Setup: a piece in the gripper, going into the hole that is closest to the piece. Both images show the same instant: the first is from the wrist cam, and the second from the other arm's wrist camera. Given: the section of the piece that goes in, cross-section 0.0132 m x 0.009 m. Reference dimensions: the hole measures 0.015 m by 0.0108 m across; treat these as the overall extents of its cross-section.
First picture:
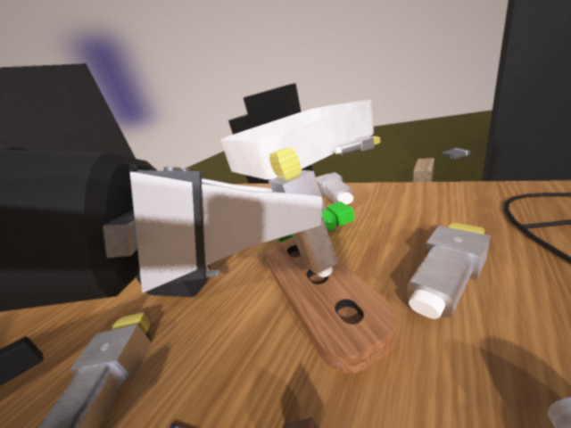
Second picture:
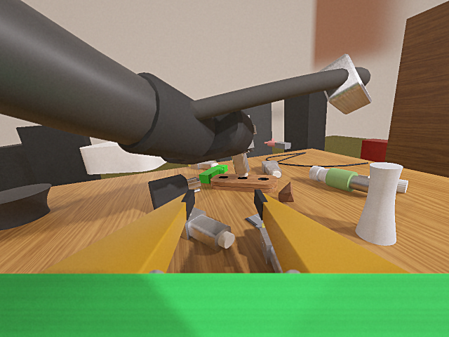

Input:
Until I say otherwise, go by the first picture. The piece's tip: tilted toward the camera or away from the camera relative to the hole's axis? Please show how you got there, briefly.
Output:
Tip at (323, 270)
50 mm back along its center line: (294, 190)
If it were straight, that would be at (306, 191)
The difference has a component of 4.5 px away from the camera
At about 0.76 px/mm, that's 4.5 / 0.76 = 5.9 mm
Its back end leans asin(5.9 / 50) = 7° that way, so its tip points toward the camera
So: Toward
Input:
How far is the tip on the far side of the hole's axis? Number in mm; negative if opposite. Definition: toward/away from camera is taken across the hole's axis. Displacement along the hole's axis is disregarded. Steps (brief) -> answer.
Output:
The first picture: tip at (323, 270), hole at (317, 275)
The second picture: tip at (243, 175), hole at (242, 178)
Let g be the gap along the axis, d the offset away from the first picture's camera, and s the offset to the right in the first picture
s ≈ 3.9 mm
In the first picture it looks 2.0 mm out along the axis: 0.74 g + 0.67 d - 0.01 s = 2.0
In the second picture it looks 1.8 mm across the axis (right is positive): -0.77 d + 0.63 s = 1.8
Solving: g = 2.0 mm, d = 0.9 mm
So: 0.9
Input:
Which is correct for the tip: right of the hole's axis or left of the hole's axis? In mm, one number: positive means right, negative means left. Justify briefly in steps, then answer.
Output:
Tip at (323, 270), hole at (317, 275)
Gap along the axis ≈ 2.0 mm
Pushed straight in, it lands at (323, 273)
Its miss has a component of 6.7 px right
Scale that way ≈ 1.74 px/mm
Offset = 6.7 / 1.74 = 3.9 mm
So: 3.9
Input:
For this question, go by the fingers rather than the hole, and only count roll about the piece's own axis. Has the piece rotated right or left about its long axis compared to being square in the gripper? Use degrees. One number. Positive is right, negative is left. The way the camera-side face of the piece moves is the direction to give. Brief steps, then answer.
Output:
Across its tip, its midline runs from (316, 274) to (329, 266)
Square in the fingers, that would run from (316, 274) to (329, 266)
So it's rolled about 0°
So: 0
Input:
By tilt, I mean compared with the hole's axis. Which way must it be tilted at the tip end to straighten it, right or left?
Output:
left
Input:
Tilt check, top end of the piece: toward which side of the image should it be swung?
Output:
Right
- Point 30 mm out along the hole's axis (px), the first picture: (307, 232)
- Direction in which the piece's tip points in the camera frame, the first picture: [0.34, 0.88, 0.32]
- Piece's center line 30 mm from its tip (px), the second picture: (238, 156)
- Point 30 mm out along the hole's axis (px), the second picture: (241, 157)
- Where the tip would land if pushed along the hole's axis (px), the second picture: (243, 177)
